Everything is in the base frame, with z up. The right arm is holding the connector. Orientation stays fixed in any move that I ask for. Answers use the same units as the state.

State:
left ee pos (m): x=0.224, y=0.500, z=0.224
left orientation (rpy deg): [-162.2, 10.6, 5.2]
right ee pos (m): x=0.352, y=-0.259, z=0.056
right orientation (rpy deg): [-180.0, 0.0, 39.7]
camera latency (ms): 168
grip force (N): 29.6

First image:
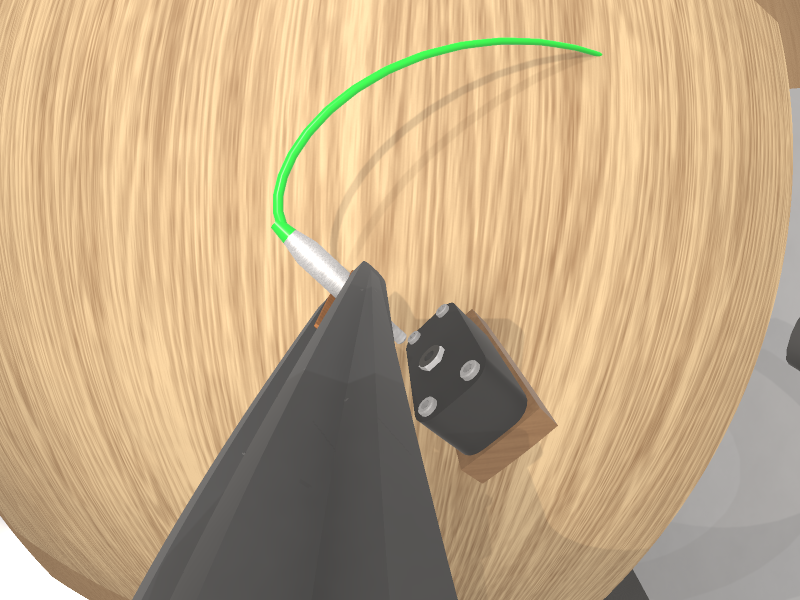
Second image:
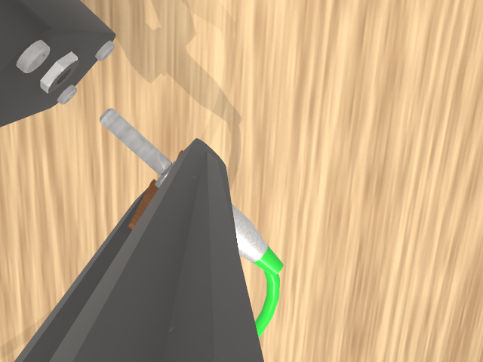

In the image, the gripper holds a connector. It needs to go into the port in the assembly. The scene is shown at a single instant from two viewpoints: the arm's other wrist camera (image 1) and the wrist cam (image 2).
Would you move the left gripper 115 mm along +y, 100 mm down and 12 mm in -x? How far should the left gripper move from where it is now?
x=-0.012, y=0.115, z=-0.100
